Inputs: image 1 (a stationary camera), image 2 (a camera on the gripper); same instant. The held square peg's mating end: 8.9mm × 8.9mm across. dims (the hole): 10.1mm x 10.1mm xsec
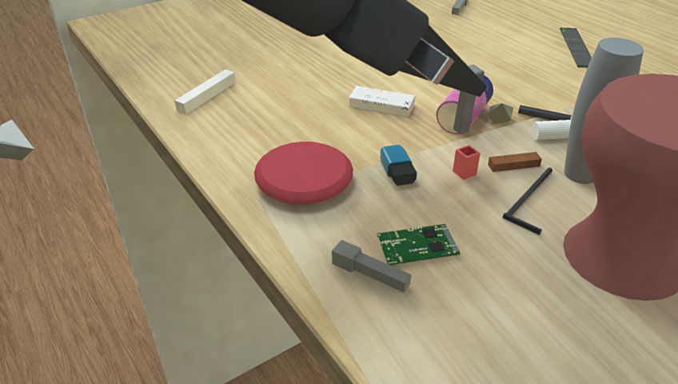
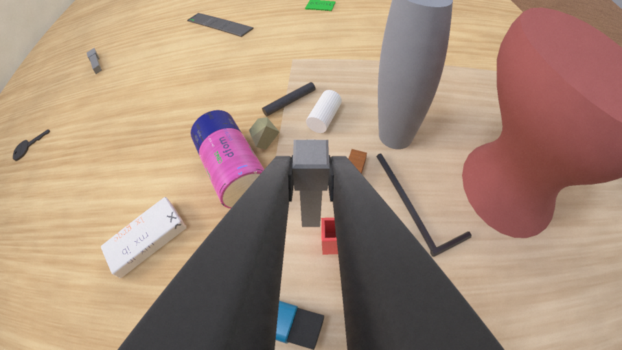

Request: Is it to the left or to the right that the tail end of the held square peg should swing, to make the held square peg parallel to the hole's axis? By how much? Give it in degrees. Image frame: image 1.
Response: 2 deg left
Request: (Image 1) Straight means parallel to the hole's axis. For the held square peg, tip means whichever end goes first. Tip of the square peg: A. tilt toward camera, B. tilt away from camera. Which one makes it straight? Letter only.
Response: A
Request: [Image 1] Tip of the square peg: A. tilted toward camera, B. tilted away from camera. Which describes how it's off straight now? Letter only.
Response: B
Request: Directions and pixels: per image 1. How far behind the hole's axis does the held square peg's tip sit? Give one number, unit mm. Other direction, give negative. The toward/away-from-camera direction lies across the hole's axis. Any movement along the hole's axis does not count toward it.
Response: 8.5
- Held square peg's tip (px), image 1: [460, 130]
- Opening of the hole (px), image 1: [468, 150]
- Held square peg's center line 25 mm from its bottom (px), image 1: [466, 103]
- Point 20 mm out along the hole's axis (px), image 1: [471, 129]
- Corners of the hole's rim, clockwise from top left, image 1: [459, 149], [468, 146], [477, 152], [467, 155]
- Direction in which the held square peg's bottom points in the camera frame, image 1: [-0.02, 0.75, 0.66]
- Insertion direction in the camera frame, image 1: [0.00, 0.78, 0.62]
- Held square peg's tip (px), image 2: [310, 218]
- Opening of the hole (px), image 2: [334, 228]
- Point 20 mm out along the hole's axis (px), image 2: [334, 211]
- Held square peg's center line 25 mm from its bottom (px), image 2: [310, 194]
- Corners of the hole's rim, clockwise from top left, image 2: [324, 220], [343, 219], [344, 237], [325, 237]
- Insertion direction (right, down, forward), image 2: [0.05, 0.54, 0.84]
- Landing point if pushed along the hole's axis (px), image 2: [312, 229]
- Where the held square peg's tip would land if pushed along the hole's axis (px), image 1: [458, 143]
